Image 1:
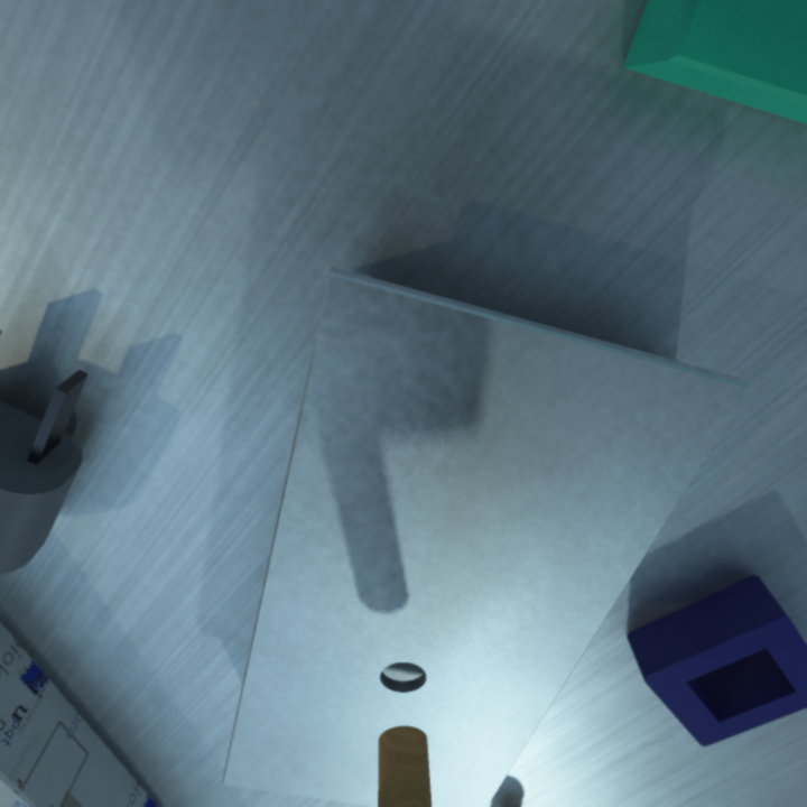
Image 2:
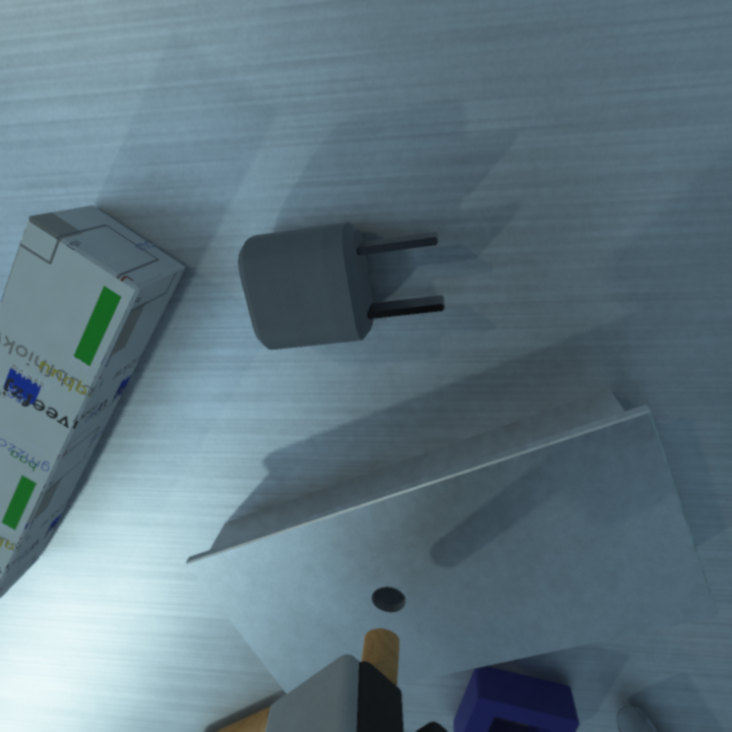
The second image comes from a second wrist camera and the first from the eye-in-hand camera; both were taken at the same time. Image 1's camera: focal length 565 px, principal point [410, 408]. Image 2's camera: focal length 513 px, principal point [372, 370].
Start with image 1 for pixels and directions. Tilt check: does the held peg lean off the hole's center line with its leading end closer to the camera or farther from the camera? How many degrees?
1° closer
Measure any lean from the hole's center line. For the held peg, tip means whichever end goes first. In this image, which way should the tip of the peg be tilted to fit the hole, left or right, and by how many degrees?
Right, 3 degrees
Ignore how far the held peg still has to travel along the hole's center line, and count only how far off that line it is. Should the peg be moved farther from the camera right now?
No
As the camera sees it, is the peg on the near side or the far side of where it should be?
the far side
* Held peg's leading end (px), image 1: [402, 740]
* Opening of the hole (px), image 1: [403, 677]
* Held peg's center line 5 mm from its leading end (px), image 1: [403, 772]
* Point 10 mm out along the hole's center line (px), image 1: [402, 732]
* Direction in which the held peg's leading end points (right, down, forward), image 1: [-0.04, -0.49, 0.87]
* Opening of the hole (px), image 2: [388, 599]
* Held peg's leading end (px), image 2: [381, 640]
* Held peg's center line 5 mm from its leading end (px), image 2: [379, 661]
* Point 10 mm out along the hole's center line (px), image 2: [384, 635]
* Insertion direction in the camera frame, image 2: [0.12, -0.40, 0.91]
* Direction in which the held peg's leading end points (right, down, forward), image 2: [0.10, -0.44, 0.89]
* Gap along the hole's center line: 11.0 mm
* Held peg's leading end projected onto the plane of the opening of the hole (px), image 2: [386, 601]
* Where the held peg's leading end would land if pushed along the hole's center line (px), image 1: [403, 680]
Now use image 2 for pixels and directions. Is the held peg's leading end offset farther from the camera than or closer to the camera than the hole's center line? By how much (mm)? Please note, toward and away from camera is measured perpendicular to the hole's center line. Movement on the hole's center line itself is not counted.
0.6 mm farther
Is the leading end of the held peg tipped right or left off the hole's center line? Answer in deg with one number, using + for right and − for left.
-1
